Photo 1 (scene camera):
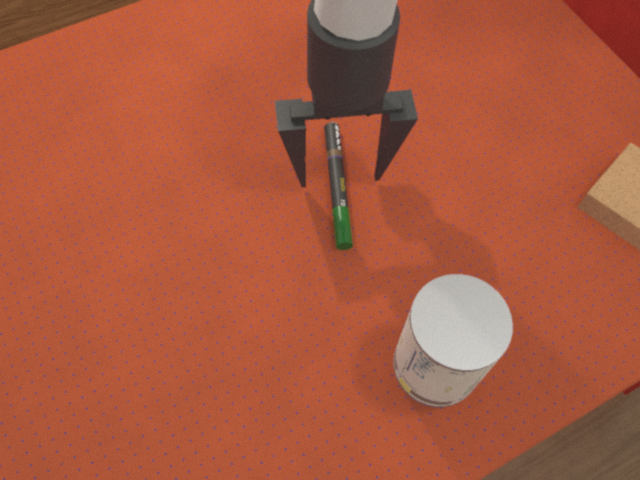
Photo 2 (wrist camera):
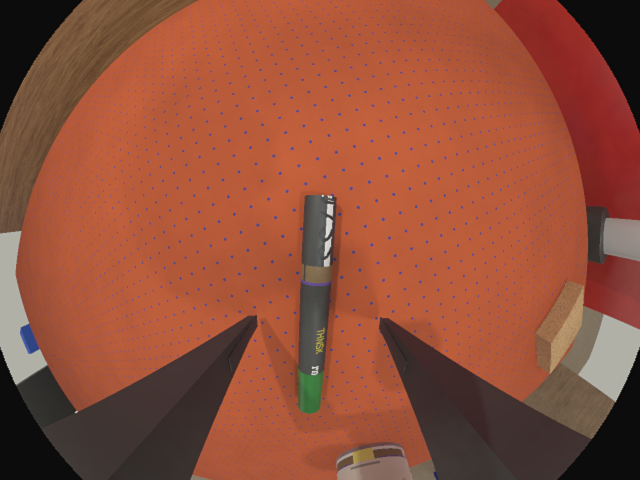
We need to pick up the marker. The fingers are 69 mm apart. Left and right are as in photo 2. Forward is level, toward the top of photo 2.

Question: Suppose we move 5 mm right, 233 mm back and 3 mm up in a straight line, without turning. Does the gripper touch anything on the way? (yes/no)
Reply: yes
